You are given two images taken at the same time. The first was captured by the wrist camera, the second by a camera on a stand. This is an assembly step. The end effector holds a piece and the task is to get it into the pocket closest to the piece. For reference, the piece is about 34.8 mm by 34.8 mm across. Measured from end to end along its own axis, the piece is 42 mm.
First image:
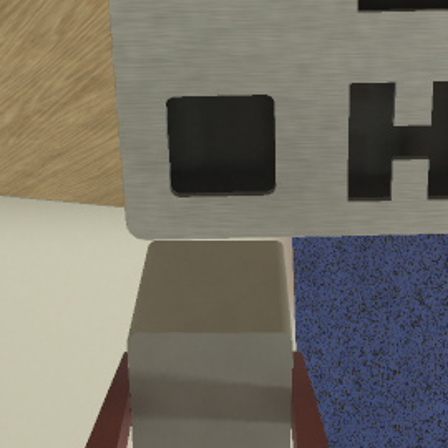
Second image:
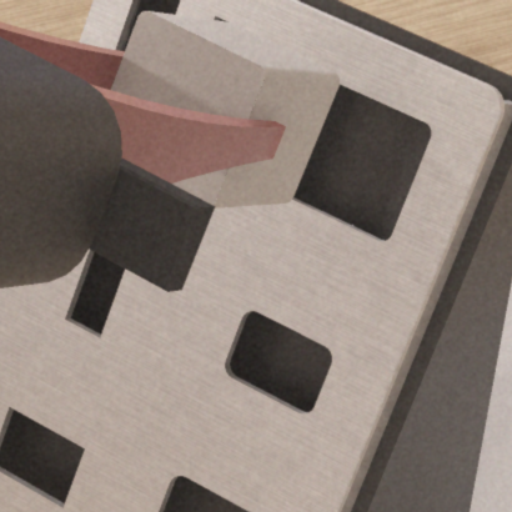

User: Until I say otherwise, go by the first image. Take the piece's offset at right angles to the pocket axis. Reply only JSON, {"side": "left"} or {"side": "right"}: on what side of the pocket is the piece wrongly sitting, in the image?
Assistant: {"side": "right"}

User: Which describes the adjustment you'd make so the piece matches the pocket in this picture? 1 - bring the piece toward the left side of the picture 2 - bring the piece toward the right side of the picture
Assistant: 1

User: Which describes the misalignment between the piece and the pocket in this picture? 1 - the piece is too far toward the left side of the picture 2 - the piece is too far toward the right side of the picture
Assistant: 2

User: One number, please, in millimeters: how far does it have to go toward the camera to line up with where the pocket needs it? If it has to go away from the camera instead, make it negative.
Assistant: +13 mm

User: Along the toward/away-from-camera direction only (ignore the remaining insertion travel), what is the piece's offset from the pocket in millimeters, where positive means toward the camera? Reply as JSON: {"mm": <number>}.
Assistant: {"mm": -13}
